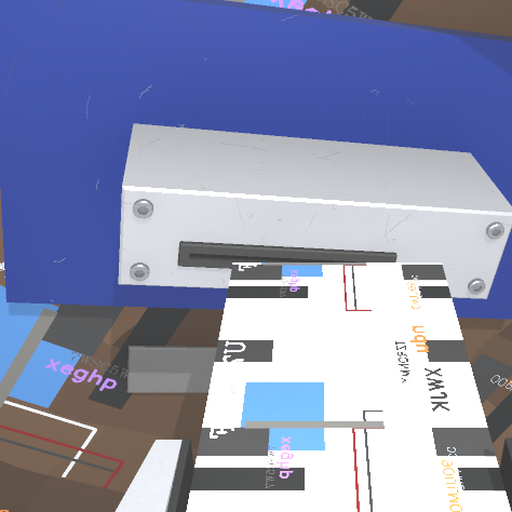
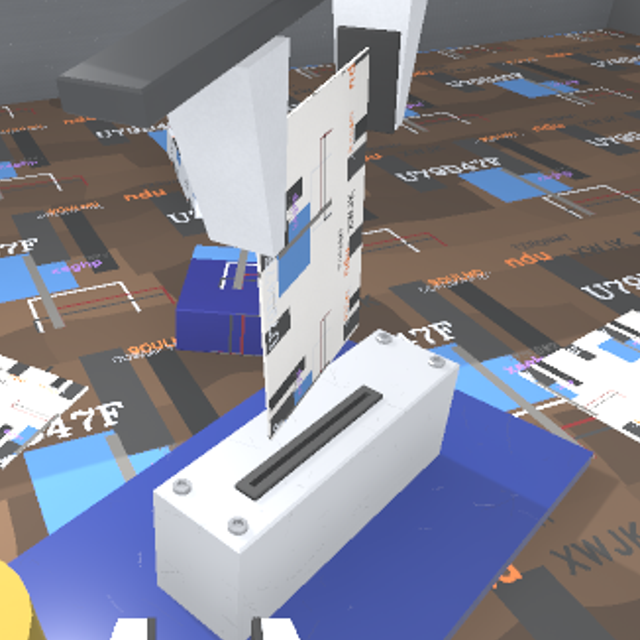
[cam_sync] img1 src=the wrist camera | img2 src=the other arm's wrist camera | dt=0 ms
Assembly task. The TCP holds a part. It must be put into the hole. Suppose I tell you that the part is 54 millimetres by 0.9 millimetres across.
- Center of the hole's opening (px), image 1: x=290, y=261
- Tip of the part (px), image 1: x=337, y=263
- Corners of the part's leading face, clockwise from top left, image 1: x=238, y=261, x=436, y=261, x=435, y=264, x=238, y=264
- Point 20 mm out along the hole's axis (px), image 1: x=300, y=307
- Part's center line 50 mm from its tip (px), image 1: x=343, y=407
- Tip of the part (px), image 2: x=316, y=378
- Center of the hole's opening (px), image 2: x=314, y=435
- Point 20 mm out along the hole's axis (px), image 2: x=320, y=379
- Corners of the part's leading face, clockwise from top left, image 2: x=353, y=327, x=356, y=328, x=274, y=437, x=271, y=436
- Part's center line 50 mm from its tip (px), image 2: x=315, y=232
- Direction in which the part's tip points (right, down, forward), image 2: [0.13, 0.75, 0.64]
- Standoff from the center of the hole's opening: 11.0 mm
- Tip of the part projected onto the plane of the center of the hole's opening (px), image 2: x=313, y=408
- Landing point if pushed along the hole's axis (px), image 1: x=330, y=240
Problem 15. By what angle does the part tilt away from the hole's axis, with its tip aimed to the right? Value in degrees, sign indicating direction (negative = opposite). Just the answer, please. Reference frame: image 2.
5
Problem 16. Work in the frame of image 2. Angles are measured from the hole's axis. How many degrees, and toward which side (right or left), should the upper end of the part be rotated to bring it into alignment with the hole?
5° to the right
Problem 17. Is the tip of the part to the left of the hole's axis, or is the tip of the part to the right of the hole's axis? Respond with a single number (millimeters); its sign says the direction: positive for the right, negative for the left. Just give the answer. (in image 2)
-1.1
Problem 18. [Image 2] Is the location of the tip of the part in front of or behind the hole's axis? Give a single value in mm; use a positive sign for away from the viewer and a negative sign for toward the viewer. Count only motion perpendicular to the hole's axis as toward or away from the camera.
12.4
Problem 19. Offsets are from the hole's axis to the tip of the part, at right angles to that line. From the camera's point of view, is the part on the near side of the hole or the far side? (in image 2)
The far side.
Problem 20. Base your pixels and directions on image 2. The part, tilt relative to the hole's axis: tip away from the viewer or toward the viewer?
Away
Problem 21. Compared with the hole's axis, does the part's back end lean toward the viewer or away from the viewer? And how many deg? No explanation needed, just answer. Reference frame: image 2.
Toward, 8°
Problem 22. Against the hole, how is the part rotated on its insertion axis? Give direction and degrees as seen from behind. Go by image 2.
Anticlockwise 9°
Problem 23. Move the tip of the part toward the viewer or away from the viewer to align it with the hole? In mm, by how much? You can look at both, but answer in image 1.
Away, 3.5 mm
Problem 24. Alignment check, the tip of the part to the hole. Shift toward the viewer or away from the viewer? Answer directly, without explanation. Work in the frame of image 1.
Away
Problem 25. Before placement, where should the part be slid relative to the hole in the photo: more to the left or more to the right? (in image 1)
It should be slid more to the left.
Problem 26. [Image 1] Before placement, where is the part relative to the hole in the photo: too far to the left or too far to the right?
It's too far to the right.
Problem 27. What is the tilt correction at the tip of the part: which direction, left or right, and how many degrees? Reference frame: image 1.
Left, 8°
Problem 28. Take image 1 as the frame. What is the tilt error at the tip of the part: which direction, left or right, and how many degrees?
Right, 8°
